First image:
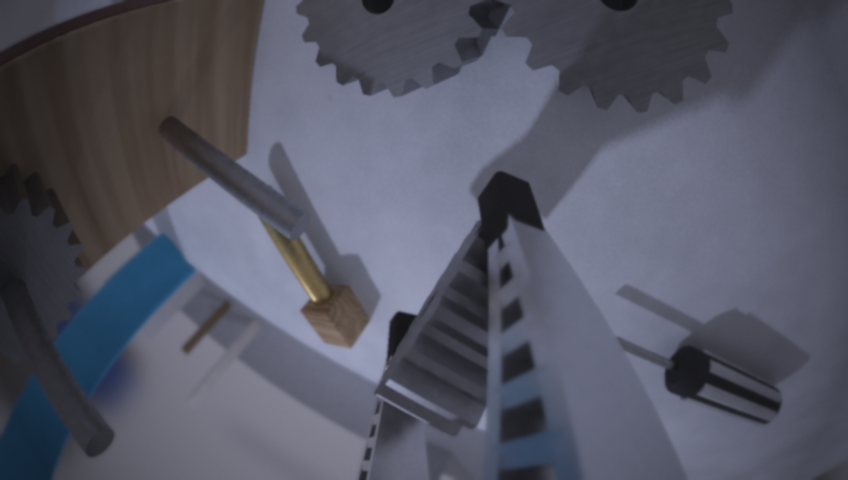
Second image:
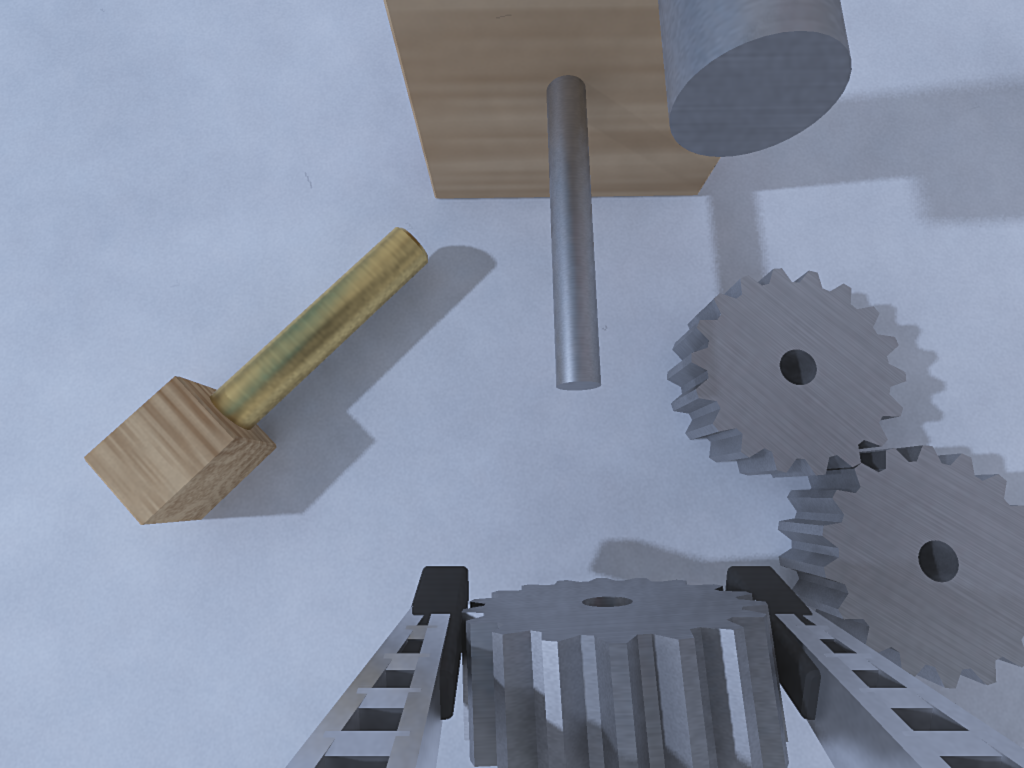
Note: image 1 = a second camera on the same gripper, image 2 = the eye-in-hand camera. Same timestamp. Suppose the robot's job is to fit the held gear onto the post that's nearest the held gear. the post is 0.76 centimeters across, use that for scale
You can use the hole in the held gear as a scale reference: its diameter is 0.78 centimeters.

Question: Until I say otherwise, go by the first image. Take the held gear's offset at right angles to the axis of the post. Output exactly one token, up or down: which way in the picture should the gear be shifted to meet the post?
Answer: down
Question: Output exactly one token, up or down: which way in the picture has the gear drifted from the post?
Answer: up
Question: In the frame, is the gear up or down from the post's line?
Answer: It's up from the line in the frame.
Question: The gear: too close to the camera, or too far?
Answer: Too close
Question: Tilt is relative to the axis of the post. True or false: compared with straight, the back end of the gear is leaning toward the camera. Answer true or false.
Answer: true
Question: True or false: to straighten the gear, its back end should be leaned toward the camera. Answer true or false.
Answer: false
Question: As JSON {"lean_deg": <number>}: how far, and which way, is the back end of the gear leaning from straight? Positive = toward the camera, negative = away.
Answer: {"lean_deg": 2}
